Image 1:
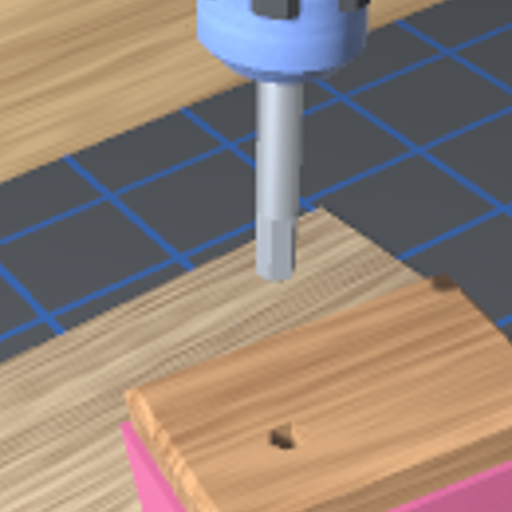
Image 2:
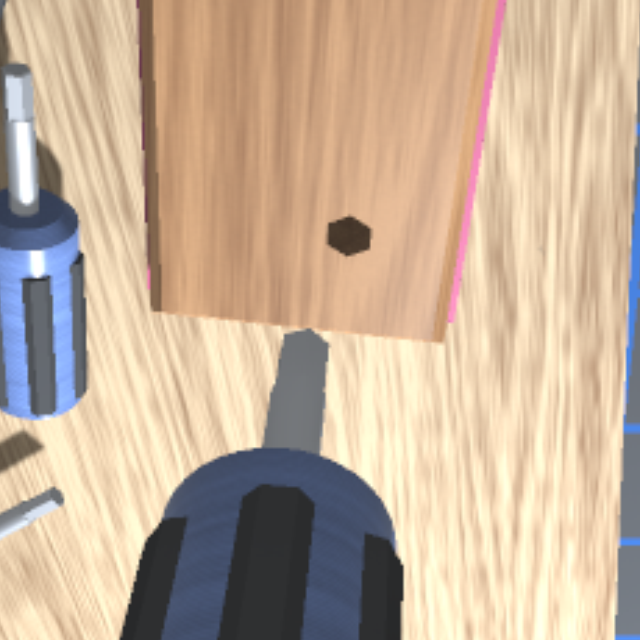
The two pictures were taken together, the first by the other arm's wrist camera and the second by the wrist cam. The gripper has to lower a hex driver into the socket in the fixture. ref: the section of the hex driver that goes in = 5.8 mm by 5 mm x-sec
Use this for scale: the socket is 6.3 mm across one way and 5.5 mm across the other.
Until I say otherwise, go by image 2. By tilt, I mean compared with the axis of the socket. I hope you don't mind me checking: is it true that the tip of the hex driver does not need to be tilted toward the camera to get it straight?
No

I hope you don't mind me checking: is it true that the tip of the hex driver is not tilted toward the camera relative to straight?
Yes

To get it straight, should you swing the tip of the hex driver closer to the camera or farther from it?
closer

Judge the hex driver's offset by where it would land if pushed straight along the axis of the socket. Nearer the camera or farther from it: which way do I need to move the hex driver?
Farther from it.

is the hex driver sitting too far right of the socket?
no

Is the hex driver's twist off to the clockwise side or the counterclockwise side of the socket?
clockwise

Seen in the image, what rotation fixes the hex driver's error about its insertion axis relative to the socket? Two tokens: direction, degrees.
anticlockwise 8

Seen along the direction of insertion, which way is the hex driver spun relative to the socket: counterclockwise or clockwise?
It's spun clockwise.
